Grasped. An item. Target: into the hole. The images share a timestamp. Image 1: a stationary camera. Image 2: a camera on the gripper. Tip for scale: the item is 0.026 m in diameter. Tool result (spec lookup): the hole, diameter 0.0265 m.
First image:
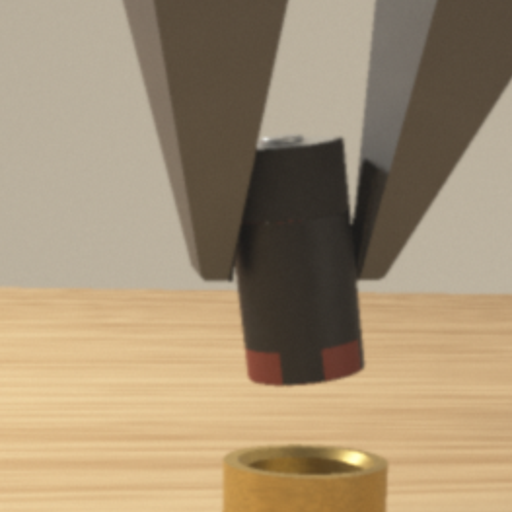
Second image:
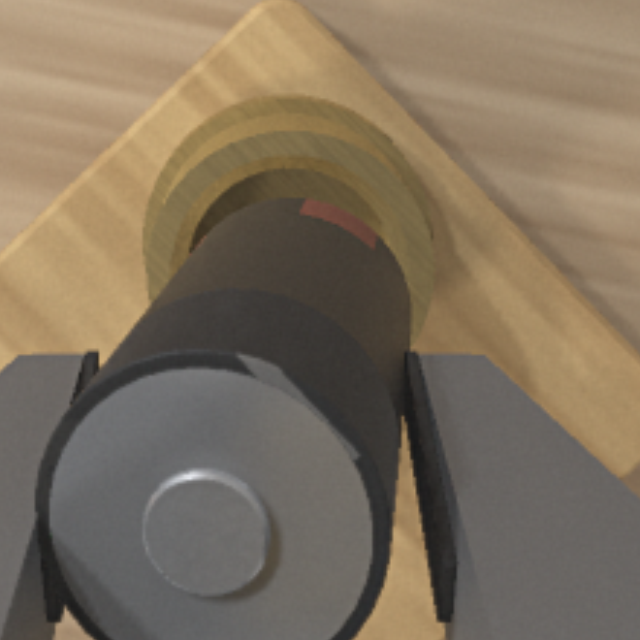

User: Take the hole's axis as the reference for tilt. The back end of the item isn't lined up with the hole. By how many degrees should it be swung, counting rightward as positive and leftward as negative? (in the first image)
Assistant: +7°

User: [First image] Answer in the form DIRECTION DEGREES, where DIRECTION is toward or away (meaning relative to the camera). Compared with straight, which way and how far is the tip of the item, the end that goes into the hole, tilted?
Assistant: away 4

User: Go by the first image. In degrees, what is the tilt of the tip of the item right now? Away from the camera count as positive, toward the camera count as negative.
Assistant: +4°

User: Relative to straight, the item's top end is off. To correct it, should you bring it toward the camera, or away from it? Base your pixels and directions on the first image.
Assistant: away

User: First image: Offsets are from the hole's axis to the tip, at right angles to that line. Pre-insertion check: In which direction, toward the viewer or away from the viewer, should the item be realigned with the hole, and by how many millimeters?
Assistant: Toward the viewer, 0.9 mm

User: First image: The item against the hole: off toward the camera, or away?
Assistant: away
